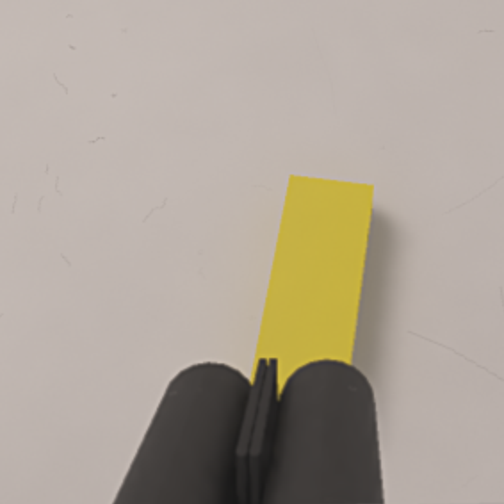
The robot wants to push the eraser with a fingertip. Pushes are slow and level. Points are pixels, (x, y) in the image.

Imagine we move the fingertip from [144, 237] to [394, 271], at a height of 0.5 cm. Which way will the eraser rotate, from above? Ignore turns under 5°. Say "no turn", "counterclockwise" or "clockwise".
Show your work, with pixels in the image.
In the image, it goes mostly right.
The center of mass is at [315, 289].
The push's line passes above the center of mass.
Pushing right, above the center of mass, turns it clockwise.
Answer: clockwise
